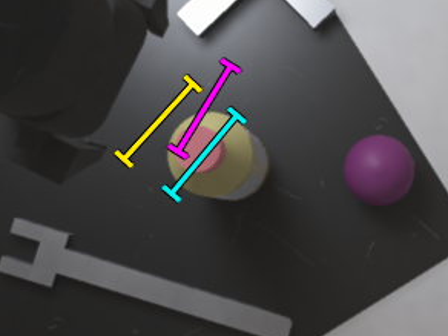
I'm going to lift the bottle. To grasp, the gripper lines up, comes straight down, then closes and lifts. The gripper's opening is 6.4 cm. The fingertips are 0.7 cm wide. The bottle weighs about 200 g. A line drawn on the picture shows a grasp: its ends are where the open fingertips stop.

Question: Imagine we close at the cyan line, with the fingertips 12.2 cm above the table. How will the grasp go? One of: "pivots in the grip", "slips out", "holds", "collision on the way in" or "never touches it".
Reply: holds
